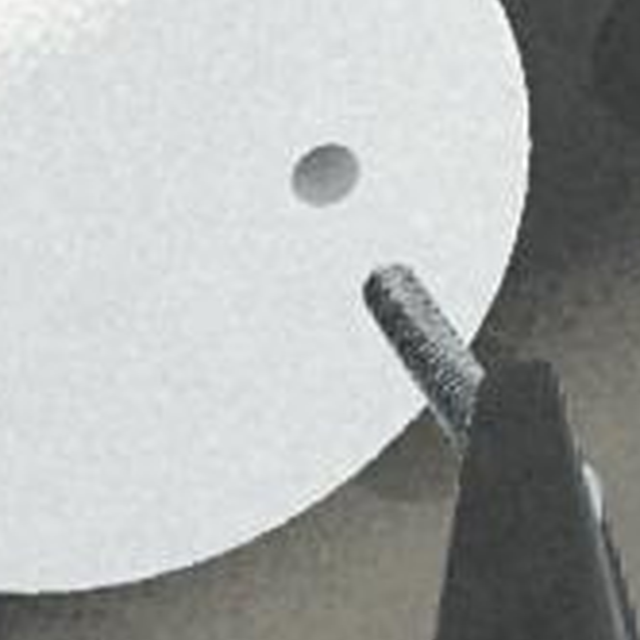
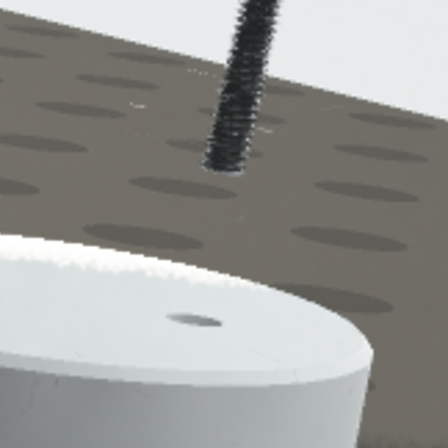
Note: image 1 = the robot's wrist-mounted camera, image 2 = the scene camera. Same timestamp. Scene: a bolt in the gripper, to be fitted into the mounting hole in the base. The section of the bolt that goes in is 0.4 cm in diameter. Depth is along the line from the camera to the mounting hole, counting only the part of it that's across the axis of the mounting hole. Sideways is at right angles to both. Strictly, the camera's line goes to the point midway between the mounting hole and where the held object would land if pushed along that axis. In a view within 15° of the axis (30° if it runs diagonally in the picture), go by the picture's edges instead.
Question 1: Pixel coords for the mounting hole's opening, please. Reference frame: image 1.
(325, 175)

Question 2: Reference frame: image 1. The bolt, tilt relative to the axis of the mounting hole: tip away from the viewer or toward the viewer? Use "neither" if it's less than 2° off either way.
neither

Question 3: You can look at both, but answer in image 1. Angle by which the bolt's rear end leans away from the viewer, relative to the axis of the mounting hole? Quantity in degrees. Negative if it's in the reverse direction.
-1

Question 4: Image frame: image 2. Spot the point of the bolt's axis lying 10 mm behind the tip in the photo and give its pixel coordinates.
(248, 57)

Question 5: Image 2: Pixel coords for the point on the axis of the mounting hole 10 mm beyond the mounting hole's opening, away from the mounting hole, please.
(213, 208)

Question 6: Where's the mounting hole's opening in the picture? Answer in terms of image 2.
(194, 319)

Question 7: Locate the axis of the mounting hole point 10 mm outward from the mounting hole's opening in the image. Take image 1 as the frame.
(368, 255)

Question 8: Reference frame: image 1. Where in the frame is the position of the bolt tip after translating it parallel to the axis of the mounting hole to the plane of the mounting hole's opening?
(329, 178)

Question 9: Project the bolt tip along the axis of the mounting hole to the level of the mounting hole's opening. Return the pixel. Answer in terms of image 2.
(196, 320)

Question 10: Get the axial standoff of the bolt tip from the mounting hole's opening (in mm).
13.3 mm

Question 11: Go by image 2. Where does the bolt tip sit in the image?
(221, 171)

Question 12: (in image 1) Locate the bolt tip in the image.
(388, 286)

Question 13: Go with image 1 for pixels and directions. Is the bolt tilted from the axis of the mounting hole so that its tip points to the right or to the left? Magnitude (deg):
Left, 3°
